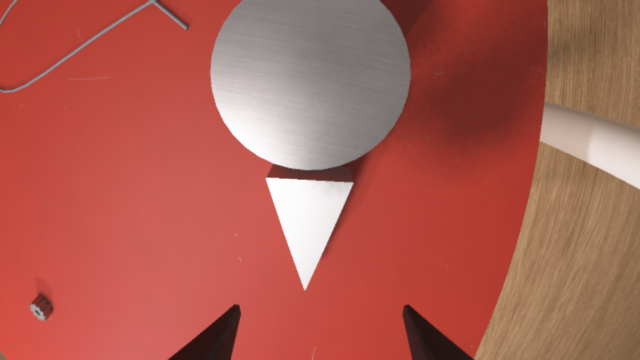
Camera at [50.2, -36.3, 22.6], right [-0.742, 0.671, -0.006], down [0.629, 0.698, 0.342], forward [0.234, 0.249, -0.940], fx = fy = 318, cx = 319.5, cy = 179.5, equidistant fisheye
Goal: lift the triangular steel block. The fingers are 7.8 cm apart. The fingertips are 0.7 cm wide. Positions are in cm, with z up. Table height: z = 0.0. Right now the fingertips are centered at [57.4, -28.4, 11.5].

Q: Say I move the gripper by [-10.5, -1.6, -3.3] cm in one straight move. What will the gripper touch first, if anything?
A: The can

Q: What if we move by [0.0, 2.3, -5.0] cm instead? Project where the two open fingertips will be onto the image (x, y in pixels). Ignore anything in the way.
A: [283, 276] and [406, 274]

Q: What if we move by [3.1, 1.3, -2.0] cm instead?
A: [230, 321] and [363, 324]
